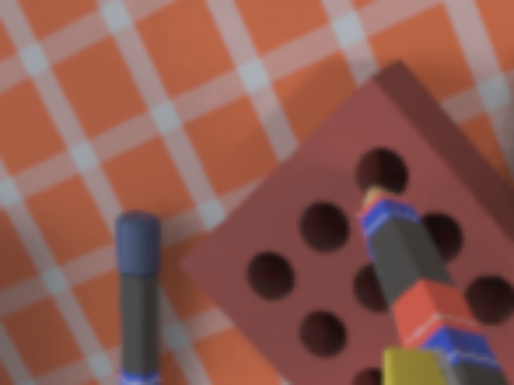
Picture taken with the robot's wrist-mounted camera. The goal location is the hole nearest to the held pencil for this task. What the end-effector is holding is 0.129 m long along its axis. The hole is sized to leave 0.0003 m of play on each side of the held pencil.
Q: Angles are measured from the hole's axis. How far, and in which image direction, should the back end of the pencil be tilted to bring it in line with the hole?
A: 21° to the left
